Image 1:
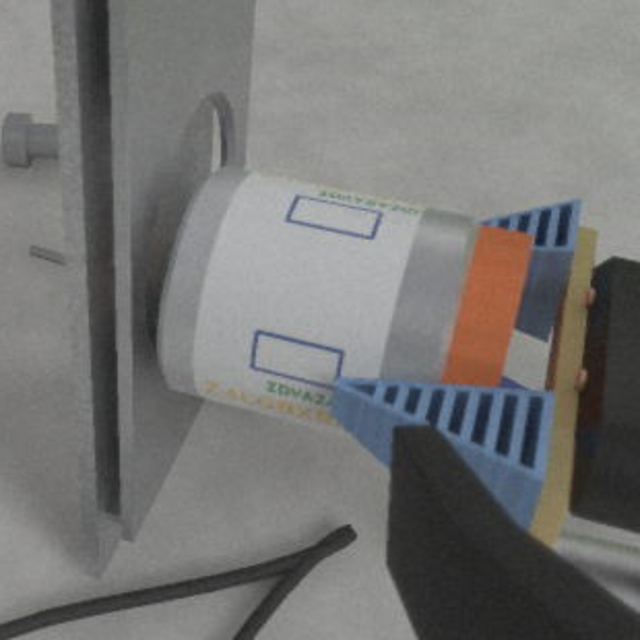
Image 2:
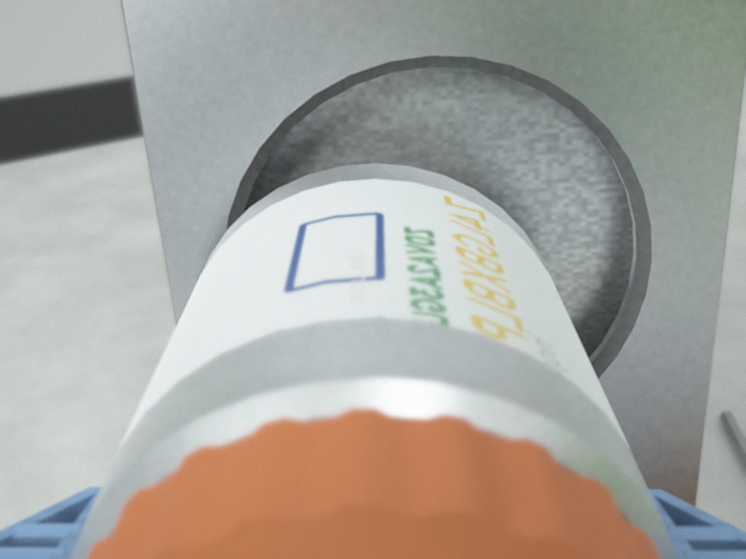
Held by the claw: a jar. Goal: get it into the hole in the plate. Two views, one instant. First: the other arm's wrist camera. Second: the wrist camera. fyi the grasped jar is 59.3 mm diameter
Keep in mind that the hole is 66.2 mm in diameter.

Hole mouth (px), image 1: (194, 224)
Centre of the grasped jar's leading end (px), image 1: (195, 277)
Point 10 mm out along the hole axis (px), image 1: (230, 232)
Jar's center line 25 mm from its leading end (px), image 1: (287, 299)
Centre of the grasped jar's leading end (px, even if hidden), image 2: (375, 334)
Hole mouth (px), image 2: (437, 272)
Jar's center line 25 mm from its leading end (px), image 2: (374, 418)
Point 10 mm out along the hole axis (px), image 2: (441, 298)
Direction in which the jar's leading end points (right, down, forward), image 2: [0.00, -0.40, 0.91]
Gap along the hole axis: 4.3 mm
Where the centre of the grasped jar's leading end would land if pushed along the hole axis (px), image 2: (375, 322)
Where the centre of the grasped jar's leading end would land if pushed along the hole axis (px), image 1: (179, 273)
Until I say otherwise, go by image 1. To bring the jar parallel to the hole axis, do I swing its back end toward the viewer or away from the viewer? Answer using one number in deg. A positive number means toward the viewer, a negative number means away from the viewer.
0.0
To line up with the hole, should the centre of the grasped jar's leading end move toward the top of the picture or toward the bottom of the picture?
Up
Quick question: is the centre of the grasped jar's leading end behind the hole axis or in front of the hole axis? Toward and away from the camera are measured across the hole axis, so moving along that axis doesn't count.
In front
